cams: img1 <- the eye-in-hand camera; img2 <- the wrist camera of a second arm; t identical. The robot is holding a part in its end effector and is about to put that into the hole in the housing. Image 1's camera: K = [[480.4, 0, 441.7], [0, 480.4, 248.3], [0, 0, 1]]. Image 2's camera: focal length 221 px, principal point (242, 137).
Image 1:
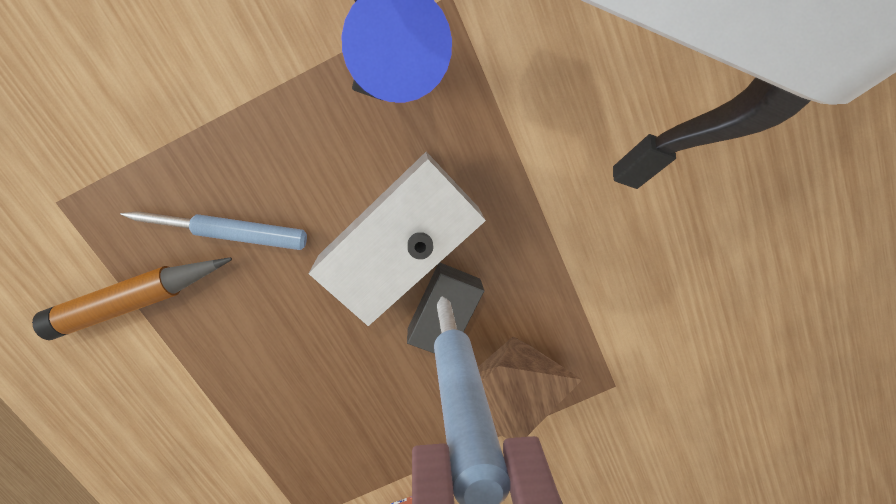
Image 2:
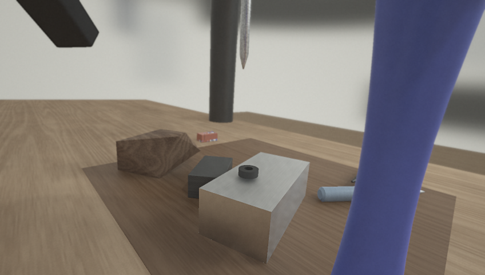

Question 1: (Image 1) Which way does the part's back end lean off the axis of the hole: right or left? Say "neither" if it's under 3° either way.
neither
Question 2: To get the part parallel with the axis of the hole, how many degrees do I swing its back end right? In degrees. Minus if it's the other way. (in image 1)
-1.5
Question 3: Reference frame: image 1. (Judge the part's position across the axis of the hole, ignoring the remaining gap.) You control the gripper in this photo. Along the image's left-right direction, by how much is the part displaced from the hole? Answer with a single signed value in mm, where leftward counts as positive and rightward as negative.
-7.8 mm
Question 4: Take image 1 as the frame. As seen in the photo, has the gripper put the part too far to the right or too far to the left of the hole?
It has put it too far to the right.
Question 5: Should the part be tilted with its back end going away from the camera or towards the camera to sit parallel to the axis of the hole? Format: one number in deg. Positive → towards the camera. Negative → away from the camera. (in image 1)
-1.3
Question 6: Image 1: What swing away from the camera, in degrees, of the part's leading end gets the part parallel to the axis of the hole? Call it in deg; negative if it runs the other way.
-1.3
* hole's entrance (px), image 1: (420, 247)
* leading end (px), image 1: (442, 297)
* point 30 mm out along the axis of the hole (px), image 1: (421, 267)
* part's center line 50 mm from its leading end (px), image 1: (455, 361)
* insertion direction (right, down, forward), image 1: [-0.06, -0.32, 0.94]
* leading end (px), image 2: (243, 69)
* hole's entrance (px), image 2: (248, 168)
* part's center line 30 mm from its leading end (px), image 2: (245, 14)
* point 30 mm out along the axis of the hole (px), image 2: (251, 125)
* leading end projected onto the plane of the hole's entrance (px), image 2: (237, 169)
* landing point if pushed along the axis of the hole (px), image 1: (435, 246)
